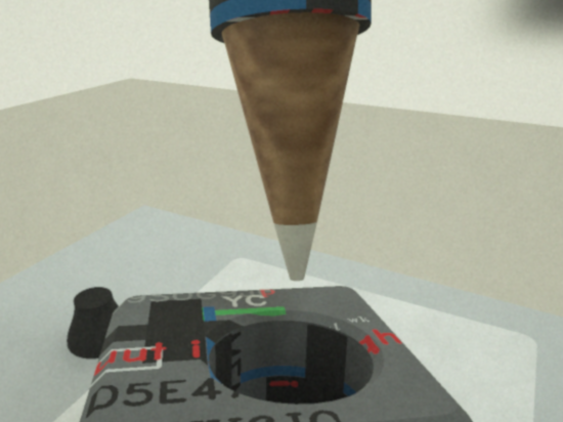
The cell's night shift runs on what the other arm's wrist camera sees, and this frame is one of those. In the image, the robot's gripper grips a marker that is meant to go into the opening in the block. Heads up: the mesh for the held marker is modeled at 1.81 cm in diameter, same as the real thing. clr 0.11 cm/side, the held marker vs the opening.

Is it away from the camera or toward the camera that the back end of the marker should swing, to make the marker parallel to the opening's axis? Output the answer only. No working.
Toward
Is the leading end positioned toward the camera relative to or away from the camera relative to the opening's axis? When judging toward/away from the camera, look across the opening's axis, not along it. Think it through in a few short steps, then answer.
Leading end at (296, 279), opening at (290, 348)
Gap along the axis ≈ 8.0 mm
Pushed straight in, it lands at (294, 336)
Its miss has a component of 12.6 px away from the camera
Scale that way ≈ 3.82 px/mm
Offset = 12.6 / 3.82 = 3.3 mm
Final answer: Away
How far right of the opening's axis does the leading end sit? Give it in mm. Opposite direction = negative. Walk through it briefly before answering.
Leading end at (296, 279), opening at (290, 348)
Gap along the axis ≈ 8.0 mm
Pushed straight in, it lands at (294, 336)
Its miss has a component of 3.6 px right
Scale that way ≈ 7.88 px/mm
Offset = 3.6 / 7.88 = 0.5 mm
Final answer: 0.5
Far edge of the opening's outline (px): (292, 313)
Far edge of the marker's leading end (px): (297, 277)
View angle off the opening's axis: 61°
